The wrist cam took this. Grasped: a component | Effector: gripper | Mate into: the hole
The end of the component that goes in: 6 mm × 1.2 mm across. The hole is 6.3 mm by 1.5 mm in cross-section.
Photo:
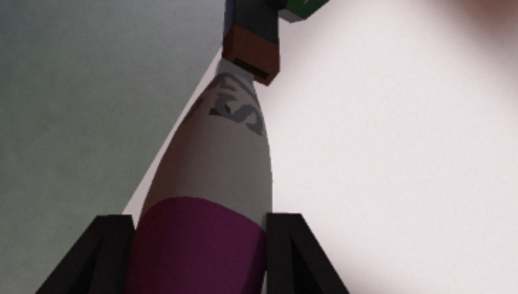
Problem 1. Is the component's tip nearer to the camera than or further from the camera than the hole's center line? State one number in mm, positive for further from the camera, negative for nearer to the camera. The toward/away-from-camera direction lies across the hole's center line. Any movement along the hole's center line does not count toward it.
-1.4
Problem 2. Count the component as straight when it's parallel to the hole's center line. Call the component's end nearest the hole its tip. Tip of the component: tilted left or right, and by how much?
Right by 5°
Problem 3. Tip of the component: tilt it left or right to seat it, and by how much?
Left by 5°
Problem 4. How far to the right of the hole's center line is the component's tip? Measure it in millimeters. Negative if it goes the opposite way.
-2.3
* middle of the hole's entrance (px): [250, 68]
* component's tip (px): [236, 68]
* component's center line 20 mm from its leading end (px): [218, 160]
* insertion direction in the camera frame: [0.01, -0.72, 0.69]
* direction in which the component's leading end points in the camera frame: [0.10, -0.72, 0.69]
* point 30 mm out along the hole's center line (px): [248, 215]
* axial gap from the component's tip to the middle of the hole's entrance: 1.9 mm
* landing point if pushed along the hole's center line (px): [236, 61]
